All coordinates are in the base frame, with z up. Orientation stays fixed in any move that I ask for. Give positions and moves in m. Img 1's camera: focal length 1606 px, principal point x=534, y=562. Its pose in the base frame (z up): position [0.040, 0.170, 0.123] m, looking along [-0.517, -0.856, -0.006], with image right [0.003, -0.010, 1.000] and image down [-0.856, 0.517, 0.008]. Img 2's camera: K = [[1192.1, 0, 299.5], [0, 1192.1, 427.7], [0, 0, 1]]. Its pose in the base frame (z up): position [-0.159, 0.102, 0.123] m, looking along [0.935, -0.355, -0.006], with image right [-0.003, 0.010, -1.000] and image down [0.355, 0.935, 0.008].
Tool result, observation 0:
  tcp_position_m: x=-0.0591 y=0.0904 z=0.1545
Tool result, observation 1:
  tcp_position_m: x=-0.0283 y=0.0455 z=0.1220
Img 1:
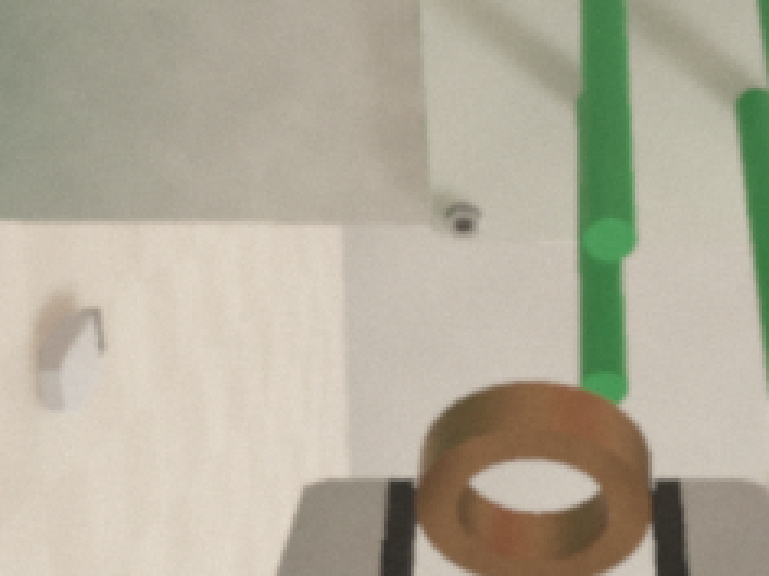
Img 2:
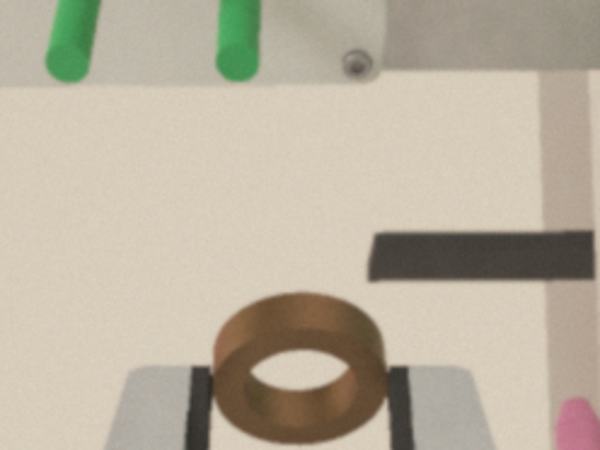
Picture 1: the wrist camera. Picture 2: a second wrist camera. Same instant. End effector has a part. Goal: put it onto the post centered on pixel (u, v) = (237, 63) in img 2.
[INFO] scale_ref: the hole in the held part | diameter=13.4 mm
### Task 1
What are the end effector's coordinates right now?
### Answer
x=-0.0283 y=0.0455 z=0.1220

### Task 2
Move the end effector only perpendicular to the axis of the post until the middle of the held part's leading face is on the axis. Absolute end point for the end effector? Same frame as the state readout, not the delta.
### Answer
x=-0.0384 y=0.0420 z=0.1300
